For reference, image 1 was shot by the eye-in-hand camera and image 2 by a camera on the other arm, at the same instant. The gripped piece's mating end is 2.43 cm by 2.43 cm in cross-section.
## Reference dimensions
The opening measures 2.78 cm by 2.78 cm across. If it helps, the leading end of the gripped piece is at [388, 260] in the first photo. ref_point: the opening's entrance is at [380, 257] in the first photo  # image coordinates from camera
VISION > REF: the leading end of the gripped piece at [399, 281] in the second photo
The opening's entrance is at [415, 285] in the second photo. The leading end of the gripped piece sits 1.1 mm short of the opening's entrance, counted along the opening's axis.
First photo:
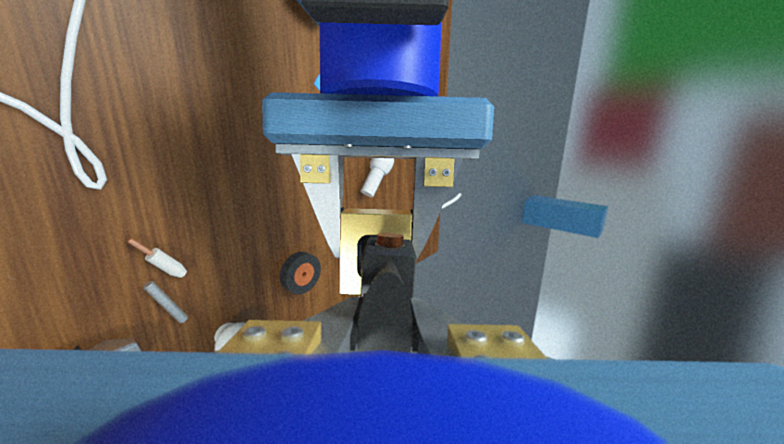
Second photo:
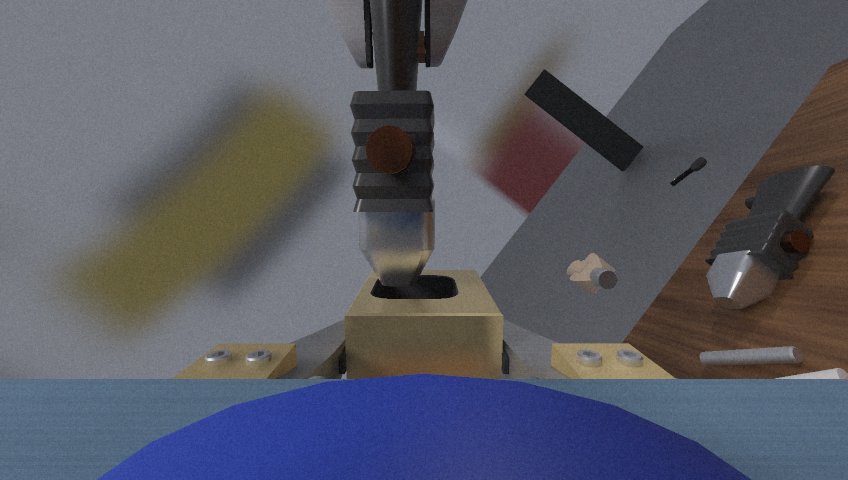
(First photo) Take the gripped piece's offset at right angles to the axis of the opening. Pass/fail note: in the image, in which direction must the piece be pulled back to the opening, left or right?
Left
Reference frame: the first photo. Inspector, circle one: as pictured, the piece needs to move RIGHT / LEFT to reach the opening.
Left
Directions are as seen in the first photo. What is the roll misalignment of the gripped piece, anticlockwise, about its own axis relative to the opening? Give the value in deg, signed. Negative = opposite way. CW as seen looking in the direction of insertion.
-2
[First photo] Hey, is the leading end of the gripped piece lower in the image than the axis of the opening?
yes
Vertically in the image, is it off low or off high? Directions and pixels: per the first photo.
Low
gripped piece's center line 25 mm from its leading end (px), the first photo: [388, 271]
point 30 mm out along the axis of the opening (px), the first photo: [377, 271]
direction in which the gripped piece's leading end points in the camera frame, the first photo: [0.00, -0.12, 0.99]
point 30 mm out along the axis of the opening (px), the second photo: [414, 198]
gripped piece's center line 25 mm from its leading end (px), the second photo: [398, 210]
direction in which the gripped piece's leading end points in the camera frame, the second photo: [0.00, 0.99, 0.15]
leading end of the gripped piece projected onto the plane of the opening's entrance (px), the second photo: [399, 284]
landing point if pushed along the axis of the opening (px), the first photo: [388, 259]
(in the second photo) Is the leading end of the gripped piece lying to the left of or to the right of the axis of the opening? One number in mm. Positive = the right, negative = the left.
-5.4
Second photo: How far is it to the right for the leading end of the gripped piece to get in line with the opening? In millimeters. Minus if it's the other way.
5.4
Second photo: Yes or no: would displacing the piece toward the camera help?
Yes
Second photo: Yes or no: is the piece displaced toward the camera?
No
